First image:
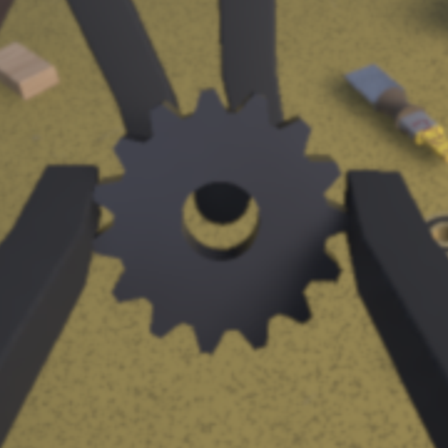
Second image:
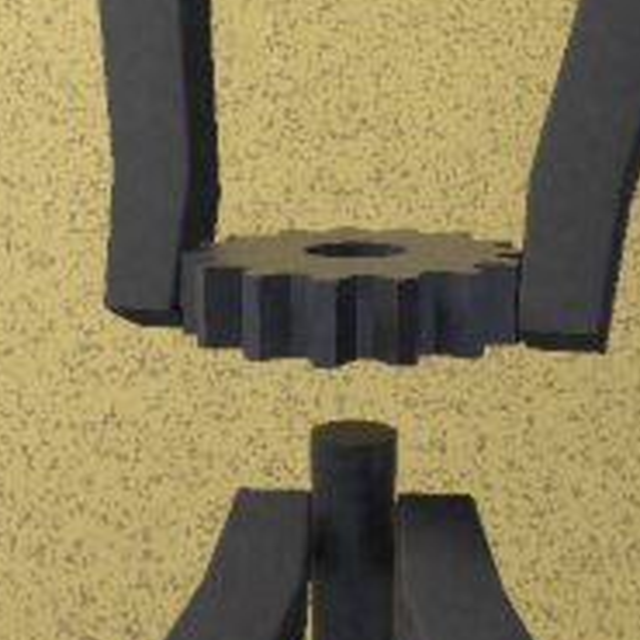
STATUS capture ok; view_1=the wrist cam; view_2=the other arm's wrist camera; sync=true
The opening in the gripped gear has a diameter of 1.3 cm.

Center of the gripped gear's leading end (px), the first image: (220, 210)
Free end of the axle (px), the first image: (222, 196)
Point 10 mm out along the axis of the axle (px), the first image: (222, 206)
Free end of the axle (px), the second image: (353, 431)
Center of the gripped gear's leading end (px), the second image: (355, 326)
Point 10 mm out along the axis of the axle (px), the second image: (353, 354)
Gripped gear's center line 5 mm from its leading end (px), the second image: (355, 287)
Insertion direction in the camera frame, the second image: [0.00, 0.99, 0.14]
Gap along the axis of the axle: 13.5 mm
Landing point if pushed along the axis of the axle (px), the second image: (355, 431)
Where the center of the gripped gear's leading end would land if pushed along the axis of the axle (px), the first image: (220, 196)

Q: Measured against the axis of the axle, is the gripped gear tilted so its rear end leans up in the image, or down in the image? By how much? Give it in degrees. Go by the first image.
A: Up, 0.2°
